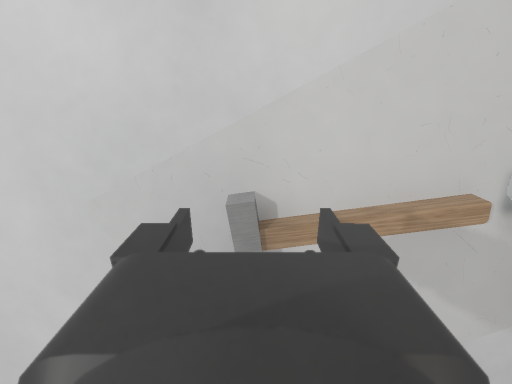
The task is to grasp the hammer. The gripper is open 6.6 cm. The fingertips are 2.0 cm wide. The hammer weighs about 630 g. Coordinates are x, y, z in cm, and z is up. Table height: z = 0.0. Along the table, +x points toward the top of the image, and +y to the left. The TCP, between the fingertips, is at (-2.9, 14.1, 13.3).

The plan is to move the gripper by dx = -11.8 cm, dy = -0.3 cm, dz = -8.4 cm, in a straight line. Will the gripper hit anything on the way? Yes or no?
No
